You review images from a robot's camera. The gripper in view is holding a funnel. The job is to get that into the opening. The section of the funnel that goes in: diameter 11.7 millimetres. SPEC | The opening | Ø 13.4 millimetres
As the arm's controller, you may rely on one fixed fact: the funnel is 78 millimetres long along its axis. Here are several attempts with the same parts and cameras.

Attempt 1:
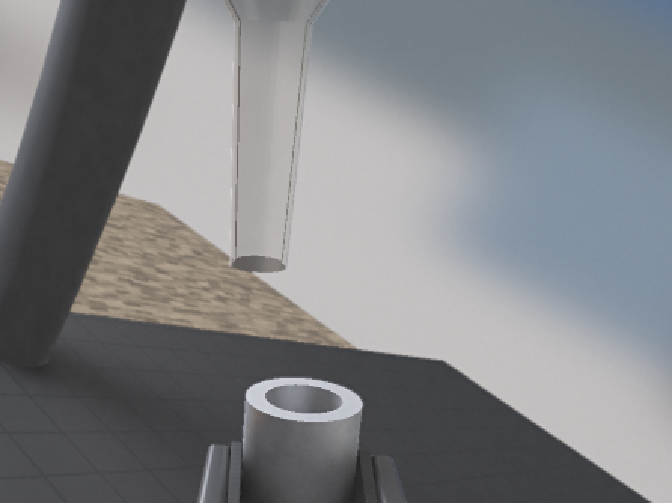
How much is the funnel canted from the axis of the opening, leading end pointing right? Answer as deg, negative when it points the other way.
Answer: 0
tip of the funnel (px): (258, 265)
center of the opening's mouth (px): (303, 398)

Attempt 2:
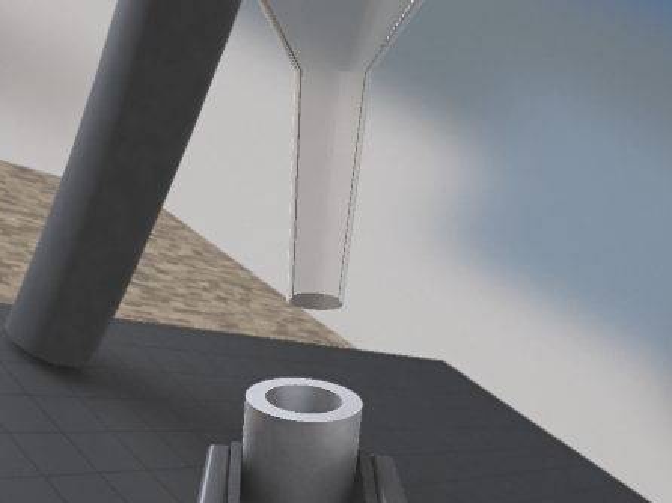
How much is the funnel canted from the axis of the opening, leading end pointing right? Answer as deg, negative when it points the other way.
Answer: 0
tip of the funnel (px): (315, 302)
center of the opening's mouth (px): (303, 398)

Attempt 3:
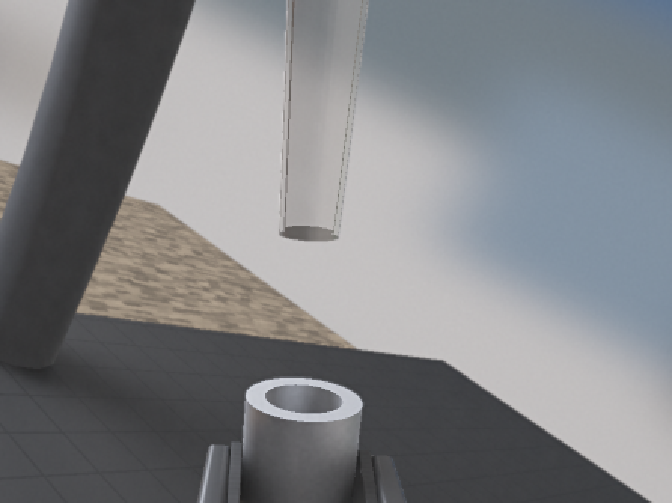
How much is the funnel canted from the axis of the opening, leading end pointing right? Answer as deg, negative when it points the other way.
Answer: 0
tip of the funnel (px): (308, 235)
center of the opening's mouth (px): (303, 398)

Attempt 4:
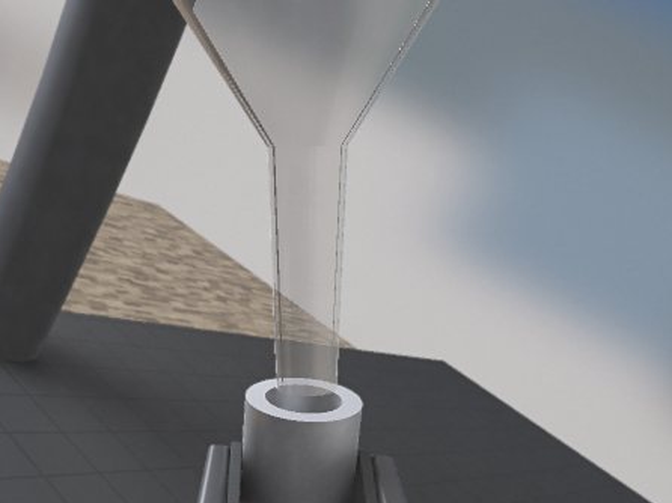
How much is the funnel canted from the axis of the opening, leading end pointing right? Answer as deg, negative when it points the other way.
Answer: 4
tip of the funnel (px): (306, 387)
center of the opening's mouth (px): (303, 398)

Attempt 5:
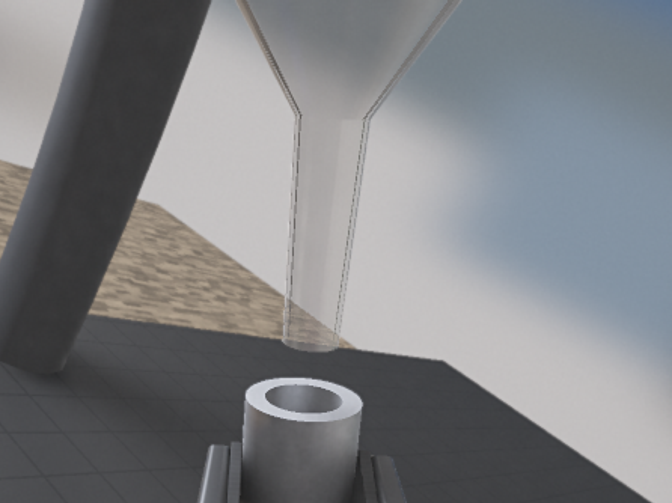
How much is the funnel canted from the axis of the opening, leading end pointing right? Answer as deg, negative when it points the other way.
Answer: -1
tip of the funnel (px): (310, 342)
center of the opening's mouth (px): (303, 398)

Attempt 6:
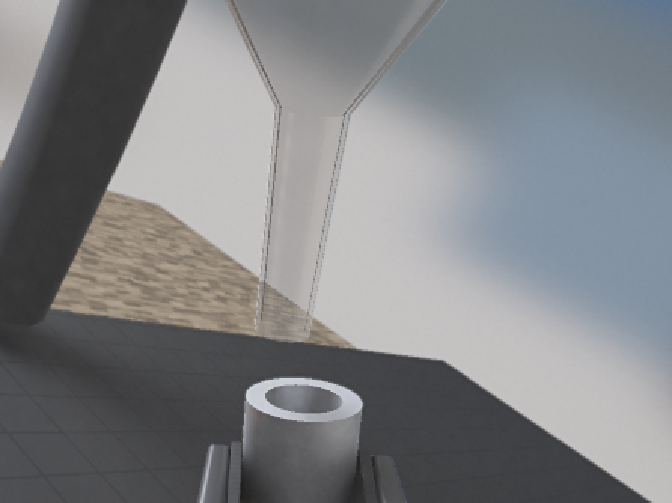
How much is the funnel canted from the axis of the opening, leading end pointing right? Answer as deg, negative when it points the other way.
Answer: -3
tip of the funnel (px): (282, 331)
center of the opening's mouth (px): (303, 398)

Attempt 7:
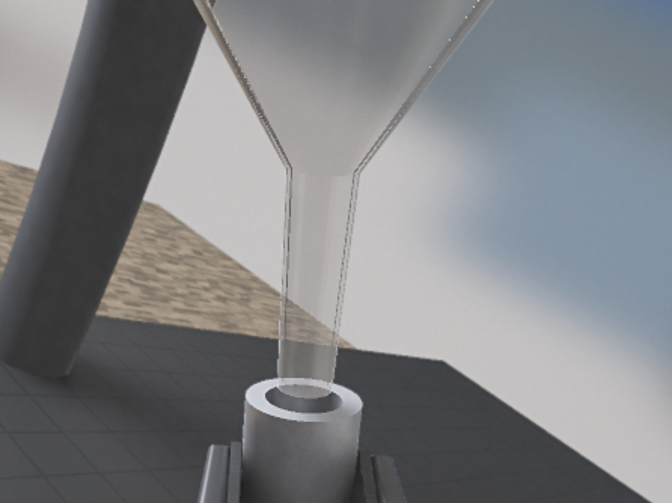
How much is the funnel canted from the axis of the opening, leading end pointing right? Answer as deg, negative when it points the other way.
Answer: 0
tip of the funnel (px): (304, 388)
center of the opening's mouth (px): (303, 398)

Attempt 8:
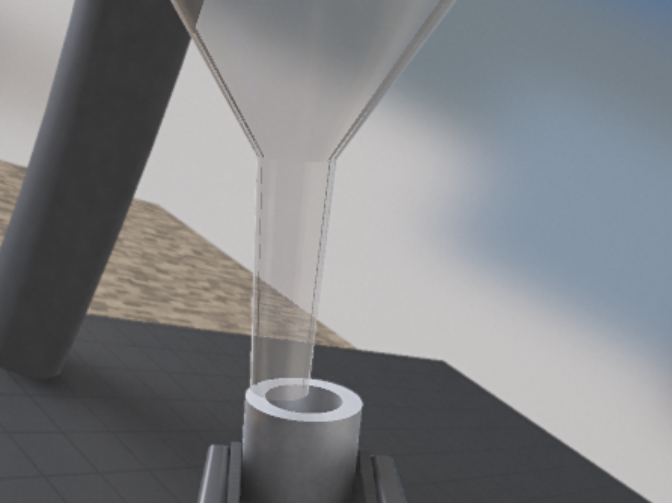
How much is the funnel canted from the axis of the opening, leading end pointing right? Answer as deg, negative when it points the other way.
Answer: 0
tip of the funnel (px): (279, 389)
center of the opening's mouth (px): (303, 398)
